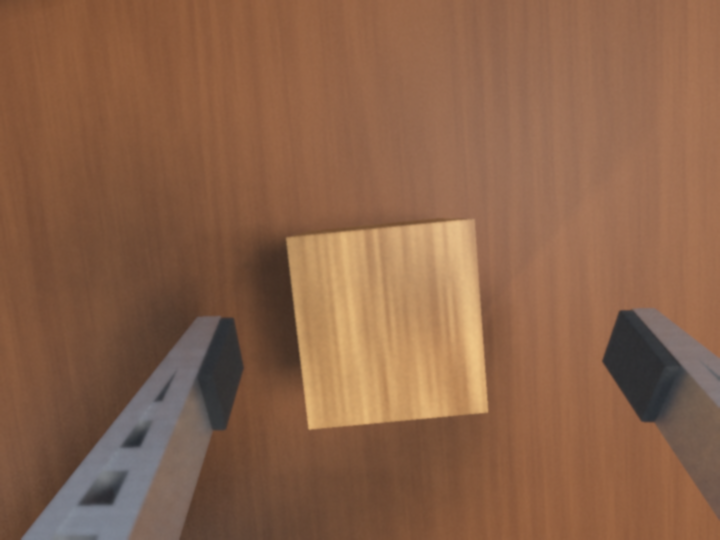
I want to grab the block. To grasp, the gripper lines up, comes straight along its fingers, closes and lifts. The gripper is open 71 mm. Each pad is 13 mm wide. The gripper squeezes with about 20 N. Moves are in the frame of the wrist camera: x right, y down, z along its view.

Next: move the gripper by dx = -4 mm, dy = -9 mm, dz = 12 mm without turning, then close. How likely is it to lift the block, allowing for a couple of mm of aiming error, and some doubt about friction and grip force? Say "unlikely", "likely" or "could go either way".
likely
